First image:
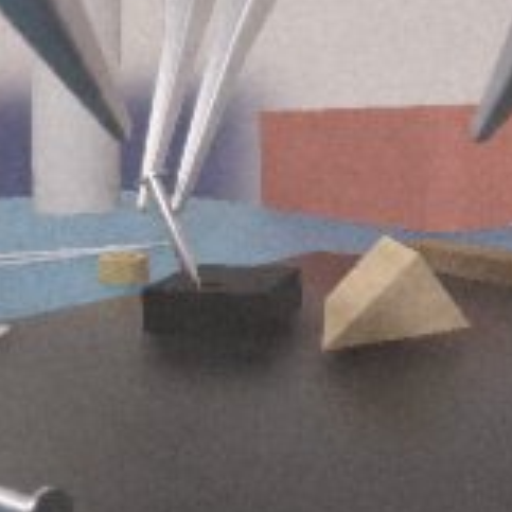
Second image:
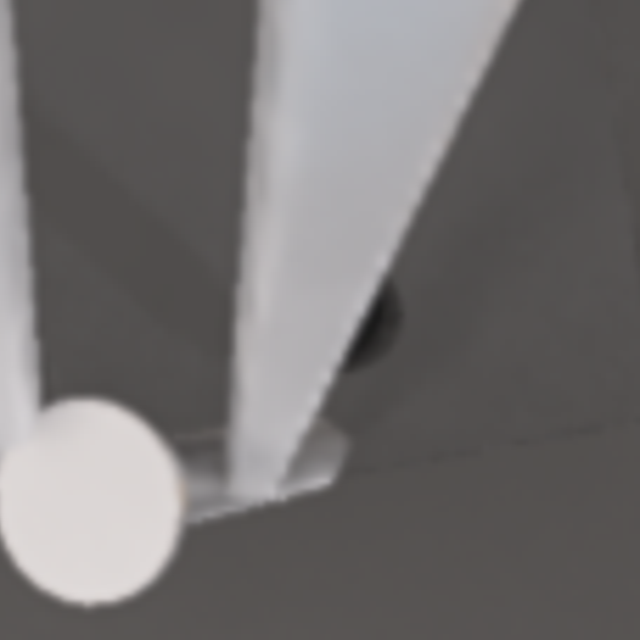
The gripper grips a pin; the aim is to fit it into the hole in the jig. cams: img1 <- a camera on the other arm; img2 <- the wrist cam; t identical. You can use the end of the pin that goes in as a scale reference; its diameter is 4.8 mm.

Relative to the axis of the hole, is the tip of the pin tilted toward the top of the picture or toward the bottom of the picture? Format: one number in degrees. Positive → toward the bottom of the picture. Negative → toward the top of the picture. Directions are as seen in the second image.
0.3
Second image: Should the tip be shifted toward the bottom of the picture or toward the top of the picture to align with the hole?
Up
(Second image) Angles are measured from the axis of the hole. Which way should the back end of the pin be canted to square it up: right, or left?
It should be canted right.
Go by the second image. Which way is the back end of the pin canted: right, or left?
It's canted left.
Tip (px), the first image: (198, 288)
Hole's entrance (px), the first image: (211, 284)
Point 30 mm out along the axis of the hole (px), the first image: (208, 190)
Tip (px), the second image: (347, 442)
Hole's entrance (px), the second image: (344, 314)
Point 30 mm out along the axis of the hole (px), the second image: (391, 341)
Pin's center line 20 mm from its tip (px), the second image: (225, 470)
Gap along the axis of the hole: 0 mm
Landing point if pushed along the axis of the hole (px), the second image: (346, 441)
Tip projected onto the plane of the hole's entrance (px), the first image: (198, 289)
